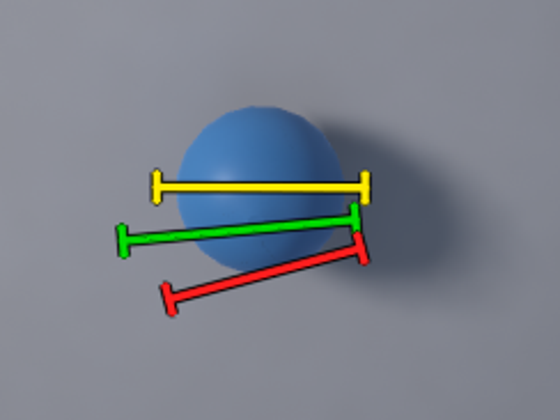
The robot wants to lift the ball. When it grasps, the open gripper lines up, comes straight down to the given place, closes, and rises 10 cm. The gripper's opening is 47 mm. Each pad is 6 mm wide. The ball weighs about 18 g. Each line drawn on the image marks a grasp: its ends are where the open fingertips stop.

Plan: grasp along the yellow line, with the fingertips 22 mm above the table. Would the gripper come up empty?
No
